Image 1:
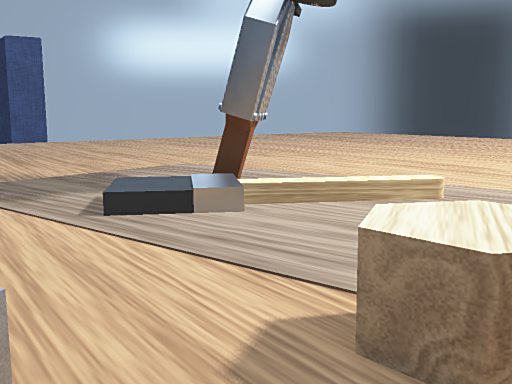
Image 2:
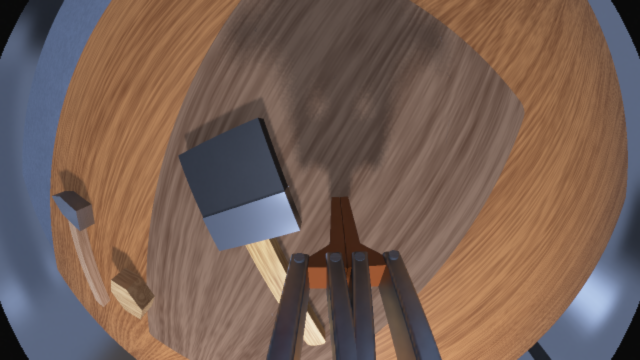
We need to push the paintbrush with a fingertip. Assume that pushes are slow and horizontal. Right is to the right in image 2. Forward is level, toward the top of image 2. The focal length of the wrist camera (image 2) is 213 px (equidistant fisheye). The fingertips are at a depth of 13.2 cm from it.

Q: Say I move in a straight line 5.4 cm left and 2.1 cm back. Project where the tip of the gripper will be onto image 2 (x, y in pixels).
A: (258, 235)

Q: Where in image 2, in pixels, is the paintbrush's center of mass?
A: (258, 237)

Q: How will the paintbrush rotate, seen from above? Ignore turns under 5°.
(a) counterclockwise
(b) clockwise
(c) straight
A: c

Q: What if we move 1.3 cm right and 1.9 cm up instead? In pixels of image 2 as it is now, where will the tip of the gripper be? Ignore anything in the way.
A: (366, 220)
